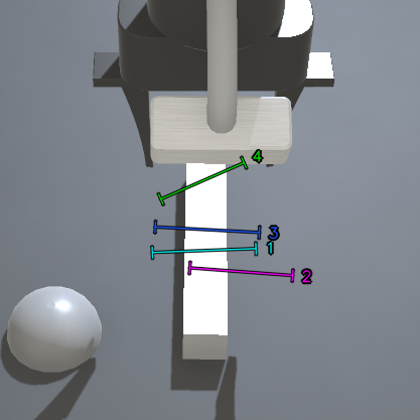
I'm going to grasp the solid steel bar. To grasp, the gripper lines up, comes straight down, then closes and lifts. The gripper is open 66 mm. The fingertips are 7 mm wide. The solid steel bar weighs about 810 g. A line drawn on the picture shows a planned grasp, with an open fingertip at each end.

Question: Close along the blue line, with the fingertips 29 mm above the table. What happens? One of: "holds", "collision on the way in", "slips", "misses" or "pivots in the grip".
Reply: misses
